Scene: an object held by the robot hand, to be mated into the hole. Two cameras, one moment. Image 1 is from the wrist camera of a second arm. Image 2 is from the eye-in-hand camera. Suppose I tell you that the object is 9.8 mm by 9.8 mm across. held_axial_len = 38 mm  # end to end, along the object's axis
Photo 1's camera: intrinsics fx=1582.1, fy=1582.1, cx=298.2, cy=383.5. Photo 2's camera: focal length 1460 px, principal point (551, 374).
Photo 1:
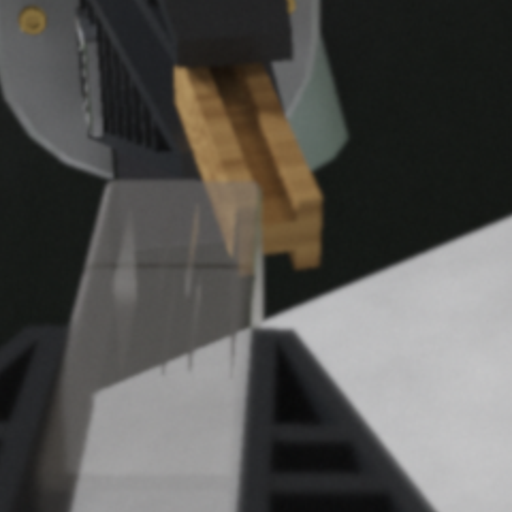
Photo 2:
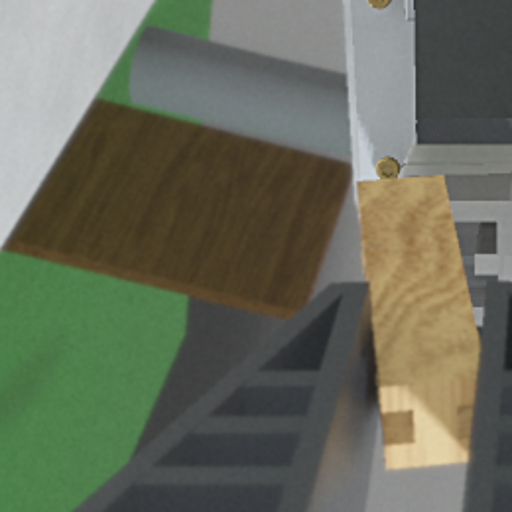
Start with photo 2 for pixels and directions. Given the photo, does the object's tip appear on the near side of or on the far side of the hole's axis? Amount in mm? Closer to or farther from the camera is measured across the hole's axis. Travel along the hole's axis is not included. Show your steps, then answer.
Photo 2: leading end at (401, 215), hole at (452, 264)
Photo 1: leading end at (279, 237), hole at (186, 249)
Let g be the gap along the axis, d the offset away from photo 2's camera, and s the offset to the right in photo 2
s ≈ -7.4 mm
In photo 2 it looks -4.1 mm out along the axis: 0.32 g + 0.95 d + 0.06 s = -4.1
In photo 1 it looks 3.0 mm out along the axis: 0.47 g - 0.4 d + 0.78 s = 3.0
Solving: g = 12.0 mm, d = -7.9 mm
=> 7.9 mm to the near side
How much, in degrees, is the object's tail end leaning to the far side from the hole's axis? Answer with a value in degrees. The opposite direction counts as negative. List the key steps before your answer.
Leading end at (401, 215)
30 mm back along its center line: (427, 373)
If it were straight, that would be at (369, 304)
The difference has a component of 55.1 px to the far side
At about 9.67 px/mm, that's 55.1 / 9.67 = 5.7 mm
Its tail end leans asin(5.7 / 30) = 11° that way, so its leading end points to the near side
=> 11
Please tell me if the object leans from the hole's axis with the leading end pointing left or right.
left
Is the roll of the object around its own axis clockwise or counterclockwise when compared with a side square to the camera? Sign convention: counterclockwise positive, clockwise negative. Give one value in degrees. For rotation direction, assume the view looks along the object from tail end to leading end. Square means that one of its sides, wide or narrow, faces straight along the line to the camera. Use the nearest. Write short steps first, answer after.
Across its leading end, its midline runs from (358, 219) to (444, 212)
Square to the camera, that would run from (359, 222) to (444, 209)
So it's rolled about 5° clockwise
=> -5
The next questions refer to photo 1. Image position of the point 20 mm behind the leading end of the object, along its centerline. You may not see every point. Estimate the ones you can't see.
(241, 141)
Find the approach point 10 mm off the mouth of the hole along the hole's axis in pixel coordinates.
(192, 208)
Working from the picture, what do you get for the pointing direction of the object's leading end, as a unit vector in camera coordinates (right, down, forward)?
[0.24, 0.66, -0.71]
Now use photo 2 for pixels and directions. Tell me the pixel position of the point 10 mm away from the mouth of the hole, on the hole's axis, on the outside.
(446, 291)
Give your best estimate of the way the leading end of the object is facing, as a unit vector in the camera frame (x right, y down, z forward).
[-0.16, -0.60, 0.79]
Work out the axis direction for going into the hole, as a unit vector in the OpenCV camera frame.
[0.01, -0.38, 0.93]
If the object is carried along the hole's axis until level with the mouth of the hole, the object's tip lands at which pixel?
(412, 188)
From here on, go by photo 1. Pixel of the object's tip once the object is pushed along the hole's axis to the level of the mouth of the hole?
(277, 288)
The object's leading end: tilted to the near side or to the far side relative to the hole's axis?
far side
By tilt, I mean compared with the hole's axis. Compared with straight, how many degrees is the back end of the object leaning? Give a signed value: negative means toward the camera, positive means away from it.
-9°
